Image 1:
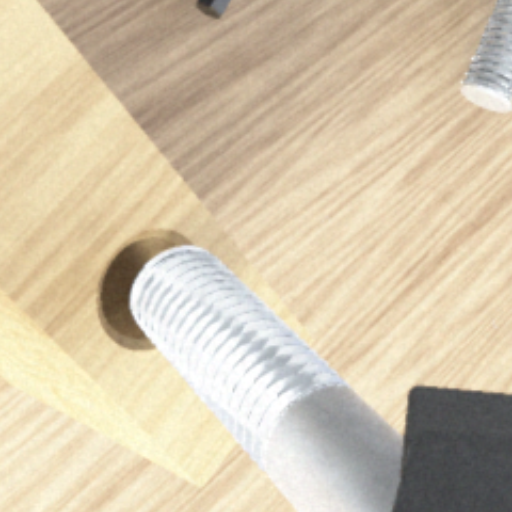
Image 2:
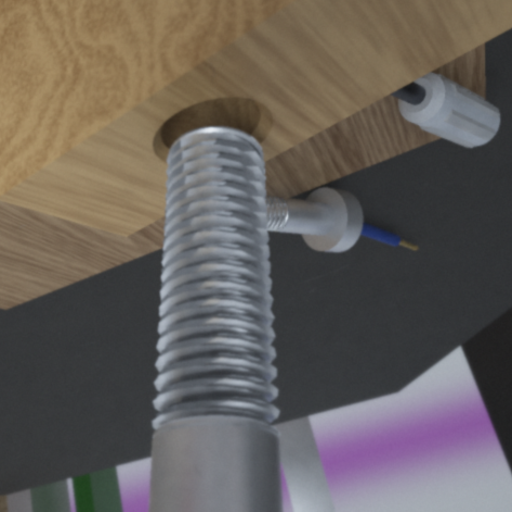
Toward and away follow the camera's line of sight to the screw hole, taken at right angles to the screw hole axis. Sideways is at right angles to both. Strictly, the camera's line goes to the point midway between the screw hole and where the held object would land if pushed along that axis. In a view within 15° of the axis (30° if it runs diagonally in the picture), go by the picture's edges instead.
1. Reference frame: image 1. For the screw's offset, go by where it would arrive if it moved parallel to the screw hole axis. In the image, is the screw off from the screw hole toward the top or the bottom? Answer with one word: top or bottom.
top
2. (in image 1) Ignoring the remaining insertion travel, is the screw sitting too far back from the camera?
Yes.
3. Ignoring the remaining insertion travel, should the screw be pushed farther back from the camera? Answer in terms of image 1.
No.
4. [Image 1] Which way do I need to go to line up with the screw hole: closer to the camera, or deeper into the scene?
Closer to the camera.
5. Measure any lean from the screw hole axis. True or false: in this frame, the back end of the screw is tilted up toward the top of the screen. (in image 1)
False
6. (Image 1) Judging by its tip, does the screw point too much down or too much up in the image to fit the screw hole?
up
